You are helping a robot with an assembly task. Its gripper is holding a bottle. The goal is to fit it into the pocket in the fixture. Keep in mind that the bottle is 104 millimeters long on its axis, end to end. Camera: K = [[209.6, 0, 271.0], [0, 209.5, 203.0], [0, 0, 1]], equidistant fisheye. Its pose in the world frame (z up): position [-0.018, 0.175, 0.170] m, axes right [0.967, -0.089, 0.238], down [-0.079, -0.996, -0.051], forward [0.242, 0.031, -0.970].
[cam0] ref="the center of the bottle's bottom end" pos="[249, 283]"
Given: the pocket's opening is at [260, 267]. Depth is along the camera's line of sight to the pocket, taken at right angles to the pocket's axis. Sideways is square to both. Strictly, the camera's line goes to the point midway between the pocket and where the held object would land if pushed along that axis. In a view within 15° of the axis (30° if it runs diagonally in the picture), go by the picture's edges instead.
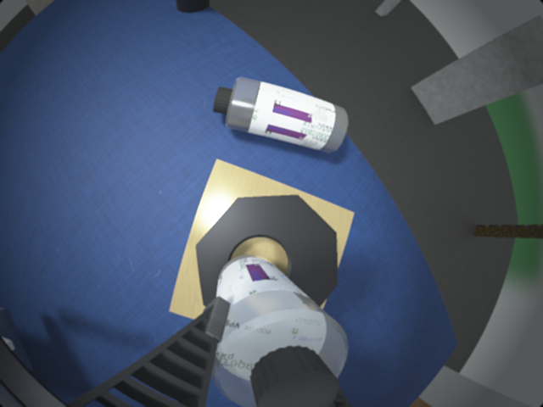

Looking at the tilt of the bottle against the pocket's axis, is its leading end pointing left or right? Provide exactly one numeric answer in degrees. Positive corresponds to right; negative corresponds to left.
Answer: 1

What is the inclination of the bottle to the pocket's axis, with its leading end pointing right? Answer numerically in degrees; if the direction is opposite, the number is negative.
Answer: 1
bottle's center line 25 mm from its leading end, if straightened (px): [255, 297]

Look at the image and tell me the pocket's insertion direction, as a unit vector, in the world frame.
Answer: [0.00, 0.00, -1.00]
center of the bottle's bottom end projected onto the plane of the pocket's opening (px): [247, 280]
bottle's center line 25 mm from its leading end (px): [254, 296]
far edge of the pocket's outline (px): [273, 290]
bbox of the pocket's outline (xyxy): [230, 237, 288, 294]
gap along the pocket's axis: 7.9 mm

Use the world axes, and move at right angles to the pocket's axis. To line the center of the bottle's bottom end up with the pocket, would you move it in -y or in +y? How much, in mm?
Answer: 8.8 mm +y

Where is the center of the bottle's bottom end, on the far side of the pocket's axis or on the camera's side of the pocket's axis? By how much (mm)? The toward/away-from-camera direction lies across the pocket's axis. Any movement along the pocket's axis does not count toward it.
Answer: 4.2 mm to the far side

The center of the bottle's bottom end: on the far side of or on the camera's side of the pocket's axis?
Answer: far side
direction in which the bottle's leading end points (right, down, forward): [-0.21, 0.07, 0.97]

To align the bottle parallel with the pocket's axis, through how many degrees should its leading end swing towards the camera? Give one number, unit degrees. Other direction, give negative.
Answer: 2

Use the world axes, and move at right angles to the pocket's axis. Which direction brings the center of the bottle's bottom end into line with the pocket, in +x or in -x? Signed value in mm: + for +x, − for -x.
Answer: 10.1

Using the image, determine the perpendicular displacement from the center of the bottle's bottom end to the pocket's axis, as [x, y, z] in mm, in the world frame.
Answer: [10.1, 8.8, 0.0]
